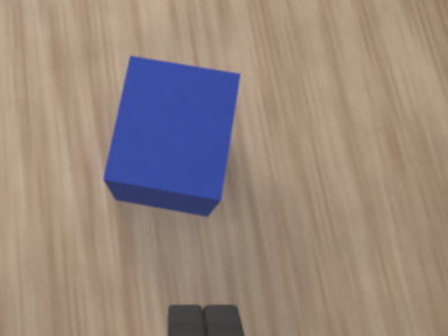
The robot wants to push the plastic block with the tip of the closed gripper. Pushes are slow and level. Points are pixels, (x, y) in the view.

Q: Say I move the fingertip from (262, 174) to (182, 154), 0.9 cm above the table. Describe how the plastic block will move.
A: It slides along with almost no turn.
